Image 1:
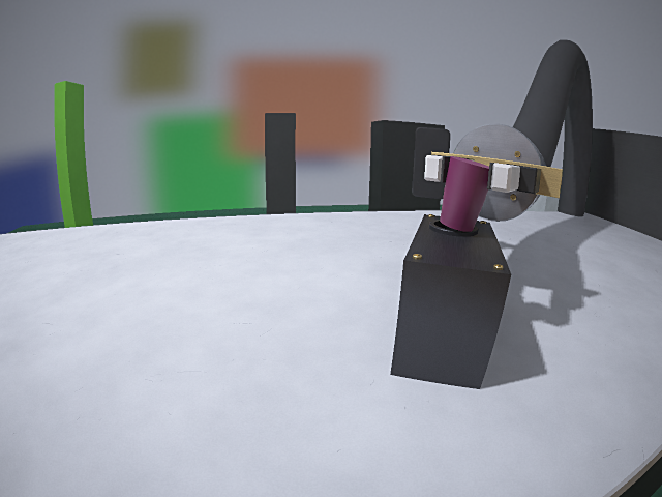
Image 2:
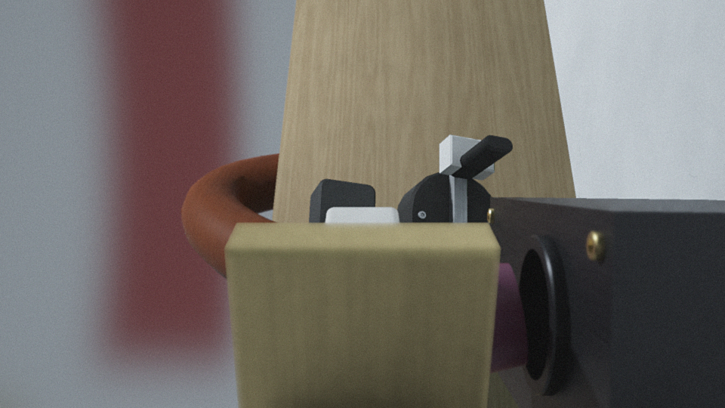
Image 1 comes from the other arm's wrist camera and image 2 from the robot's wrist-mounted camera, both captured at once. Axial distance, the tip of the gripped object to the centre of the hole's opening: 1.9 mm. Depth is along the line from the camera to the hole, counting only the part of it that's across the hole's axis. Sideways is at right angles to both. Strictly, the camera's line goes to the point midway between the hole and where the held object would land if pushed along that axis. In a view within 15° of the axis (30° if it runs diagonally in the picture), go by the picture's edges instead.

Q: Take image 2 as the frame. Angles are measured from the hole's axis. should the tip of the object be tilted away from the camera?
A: yes

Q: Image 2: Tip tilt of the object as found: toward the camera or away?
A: As found, the tip is tilted 4.3° toward the camera.

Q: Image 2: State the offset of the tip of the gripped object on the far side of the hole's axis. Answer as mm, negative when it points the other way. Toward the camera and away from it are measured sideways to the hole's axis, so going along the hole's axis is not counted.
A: +6.2

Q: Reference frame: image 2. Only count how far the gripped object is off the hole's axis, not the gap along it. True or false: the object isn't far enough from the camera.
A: False

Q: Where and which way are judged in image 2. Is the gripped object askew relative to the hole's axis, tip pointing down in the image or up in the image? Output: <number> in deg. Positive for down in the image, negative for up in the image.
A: -8.5
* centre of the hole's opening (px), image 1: (454, 225)
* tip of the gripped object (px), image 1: (456, 224)
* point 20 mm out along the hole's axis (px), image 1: (457, 193)
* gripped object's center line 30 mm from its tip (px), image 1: (469, 176)
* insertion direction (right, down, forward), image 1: [-0.01, 0.95, 0.32]
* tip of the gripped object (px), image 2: (516, 313)
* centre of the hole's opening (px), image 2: (532, 313)
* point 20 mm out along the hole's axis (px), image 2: (431, 311)
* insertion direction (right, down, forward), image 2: [1.00, 0.01, -0.03]
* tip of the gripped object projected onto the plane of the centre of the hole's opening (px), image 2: (525, 313)
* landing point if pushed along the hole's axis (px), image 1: (456, 227)

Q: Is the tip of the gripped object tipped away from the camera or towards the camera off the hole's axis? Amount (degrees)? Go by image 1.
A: away, 2.3 deg
